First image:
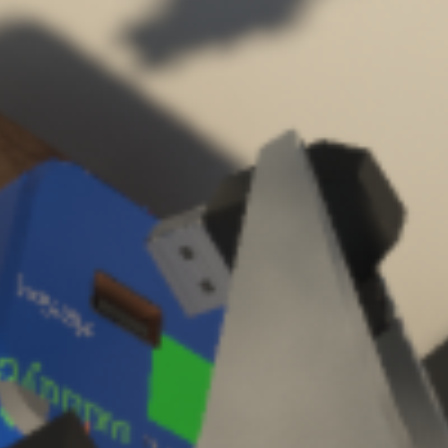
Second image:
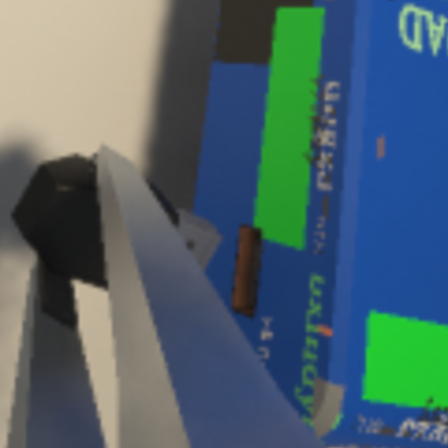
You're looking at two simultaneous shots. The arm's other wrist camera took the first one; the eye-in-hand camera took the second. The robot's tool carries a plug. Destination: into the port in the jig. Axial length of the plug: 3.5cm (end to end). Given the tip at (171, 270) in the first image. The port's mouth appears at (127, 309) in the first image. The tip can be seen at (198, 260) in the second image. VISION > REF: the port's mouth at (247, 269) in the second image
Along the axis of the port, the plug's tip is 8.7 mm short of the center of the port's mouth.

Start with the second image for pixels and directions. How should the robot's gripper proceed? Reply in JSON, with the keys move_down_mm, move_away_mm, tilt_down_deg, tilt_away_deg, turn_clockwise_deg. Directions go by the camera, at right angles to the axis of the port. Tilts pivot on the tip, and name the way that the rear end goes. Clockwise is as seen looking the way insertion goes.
{"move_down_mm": 0.0, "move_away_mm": -2.1, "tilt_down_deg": 6, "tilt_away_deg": 5, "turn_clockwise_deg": -25}

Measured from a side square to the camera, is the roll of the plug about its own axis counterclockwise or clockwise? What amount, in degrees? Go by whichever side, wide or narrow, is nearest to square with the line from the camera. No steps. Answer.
clockwise, 24°
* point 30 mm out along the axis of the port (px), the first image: (284, 220)
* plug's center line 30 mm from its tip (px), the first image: (349, 206)
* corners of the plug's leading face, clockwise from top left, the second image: (209, 220), (224, 237), (188, 301), (174, 282)
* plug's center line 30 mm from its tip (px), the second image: (59, 209)
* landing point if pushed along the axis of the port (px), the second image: (238, 268)
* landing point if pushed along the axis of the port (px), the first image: (128, 294)

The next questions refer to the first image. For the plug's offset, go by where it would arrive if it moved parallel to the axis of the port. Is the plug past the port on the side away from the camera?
Yes

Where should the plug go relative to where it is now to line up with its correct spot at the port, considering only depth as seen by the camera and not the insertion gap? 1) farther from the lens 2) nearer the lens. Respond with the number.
2
